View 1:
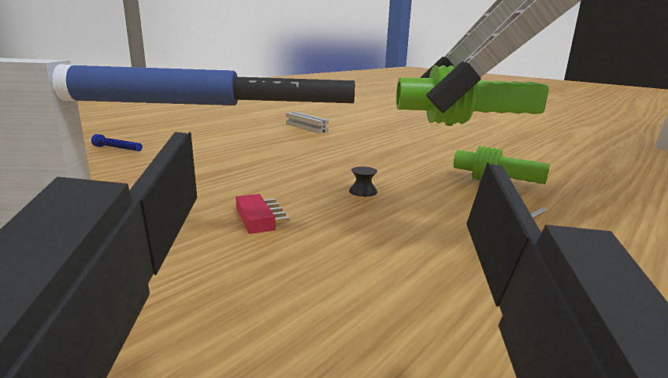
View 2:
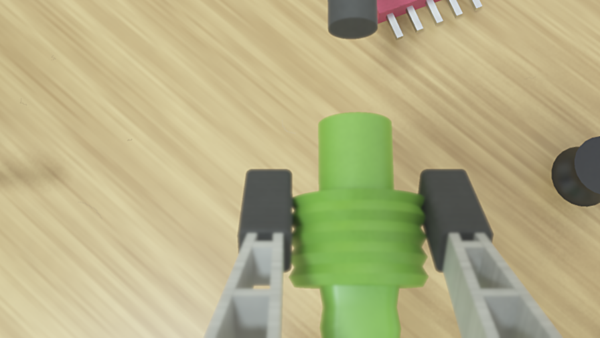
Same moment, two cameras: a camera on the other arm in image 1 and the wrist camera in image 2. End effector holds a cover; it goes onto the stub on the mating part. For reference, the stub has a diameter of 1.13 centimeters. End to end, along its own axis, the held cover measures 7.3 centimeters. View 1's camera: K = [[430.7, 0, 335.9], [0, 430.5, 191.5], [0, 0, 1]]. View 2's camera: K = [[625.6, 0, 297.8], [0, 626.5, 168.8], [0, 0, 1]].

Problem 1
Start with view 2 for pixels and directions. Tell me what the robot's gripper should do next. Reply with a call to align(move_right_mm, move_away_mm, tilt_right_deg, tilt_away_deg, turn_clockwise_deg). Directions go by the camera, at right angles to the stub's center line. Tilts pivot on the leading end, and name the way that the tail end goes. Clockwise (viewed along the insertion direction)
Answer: align(0.0, 0.0, 0, 0, 0)
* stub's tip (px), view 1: [354, 92]
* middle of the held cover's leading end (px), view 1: [398, 93]
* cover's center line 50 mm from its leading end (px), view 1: [496, 96]
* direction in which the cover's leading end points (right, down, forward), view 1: [-1.00, -0.03, -0.02]
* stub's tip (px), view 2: [352, 28]
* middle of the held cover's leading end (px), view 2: [354, 123]
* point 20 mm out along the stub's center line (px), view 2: [354, 112]
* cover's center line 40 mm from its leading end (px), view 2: [358, 309]
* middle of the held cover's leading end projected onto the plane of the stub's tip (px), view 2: [352, 28]
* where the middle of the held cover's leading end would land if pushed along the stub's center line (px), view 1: [354, 92]
